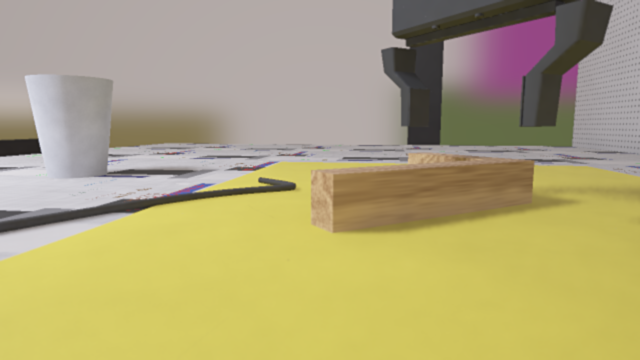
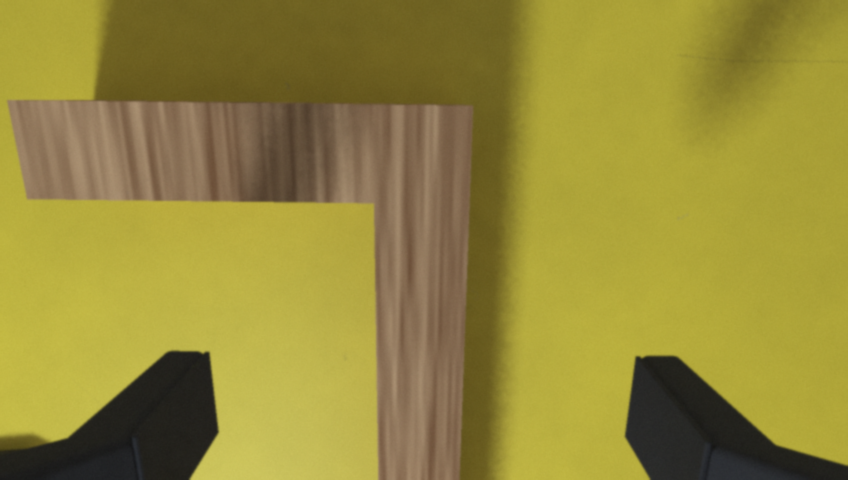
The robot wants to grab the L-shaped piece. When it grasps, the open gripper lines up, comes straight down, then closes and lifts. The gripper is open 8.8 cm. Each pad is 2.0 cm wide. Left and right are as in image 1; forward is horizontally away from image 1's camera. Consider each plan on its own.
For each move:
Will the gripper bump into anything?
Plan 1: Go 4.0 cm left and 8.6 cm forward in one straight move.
No.
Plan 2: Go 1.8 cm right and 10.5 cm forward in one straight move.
No.
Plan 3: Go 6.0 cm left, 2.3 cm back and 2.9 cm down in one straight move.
No.
